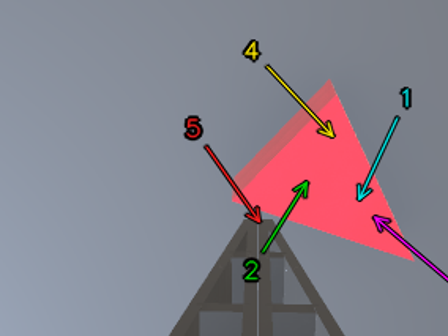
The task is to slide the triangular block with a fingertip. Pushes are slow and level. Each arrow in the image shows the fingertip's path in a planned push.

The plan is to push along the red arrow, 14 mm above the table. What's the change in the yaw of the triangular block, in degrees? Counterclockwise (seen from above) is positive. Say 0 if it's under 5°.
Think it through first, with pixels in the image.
The push goes from [206, 146] to [259, 221].
In the image, it goes mostly down.
The center of mass is at [325, 176].
The push's line passes left of the center of mass.
Pushing down, left of the center of mass, turns it counterclockwise.
Answer: 30
